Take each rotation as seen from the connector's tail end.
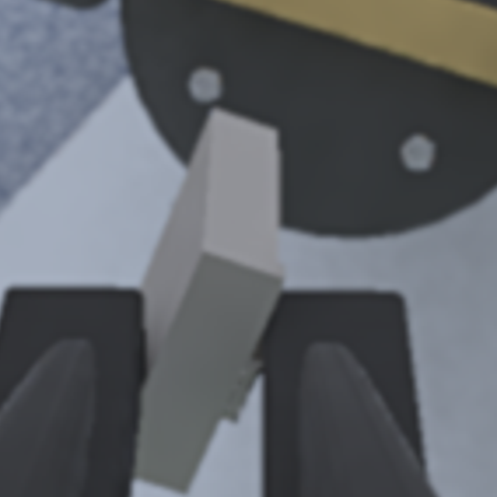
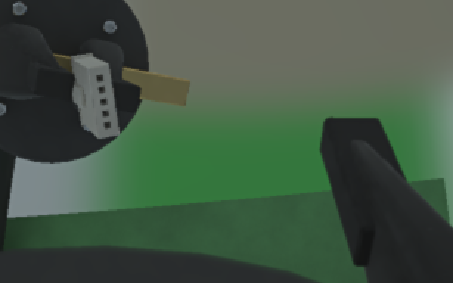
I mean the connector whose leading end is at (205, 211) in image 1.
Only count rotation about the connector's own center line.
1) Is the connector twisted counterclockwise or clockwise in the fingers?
clockwise
